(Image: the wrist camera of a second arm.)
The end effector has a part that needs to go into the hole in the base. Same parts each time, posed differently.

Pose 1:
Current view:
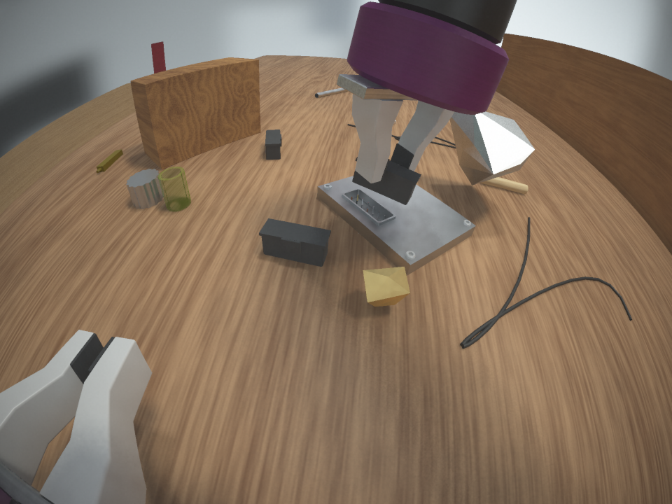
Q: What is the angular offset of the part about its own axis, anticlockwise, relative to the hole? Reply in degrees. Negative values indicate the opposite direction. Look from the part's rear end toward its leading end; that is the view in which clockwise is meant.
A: 27
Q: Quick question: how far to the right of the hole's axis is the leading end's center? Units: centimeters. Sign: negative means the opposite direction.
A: 0.7
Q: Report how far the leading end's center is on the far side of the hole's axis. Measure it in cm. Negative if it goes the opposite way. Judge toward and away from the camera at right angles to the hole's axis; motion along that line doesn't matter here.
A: -0.8
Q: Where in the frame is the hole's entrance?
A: (368, 204)
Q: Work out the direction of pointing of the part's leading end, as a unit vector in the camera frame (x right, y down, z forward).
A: [-0.18, 0.70, 0.69]

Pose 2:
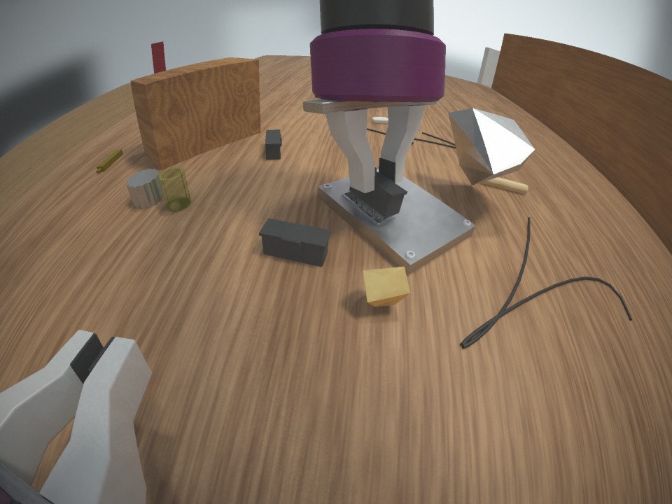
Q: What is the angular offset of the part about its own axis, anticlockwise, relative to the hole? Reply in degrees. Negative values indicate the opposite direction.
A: 0
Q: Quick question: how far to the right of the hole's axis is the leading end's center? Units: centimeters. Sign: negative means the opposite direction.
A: 0.3
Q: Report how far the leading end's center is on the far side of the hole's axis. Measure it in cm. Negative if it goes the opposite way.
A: -0.4
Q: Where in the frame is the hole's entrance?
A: (368, 204)
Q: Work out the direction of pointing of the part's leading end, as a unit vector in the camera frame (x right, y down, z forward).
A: [-0.14, 0.76, 0.64]
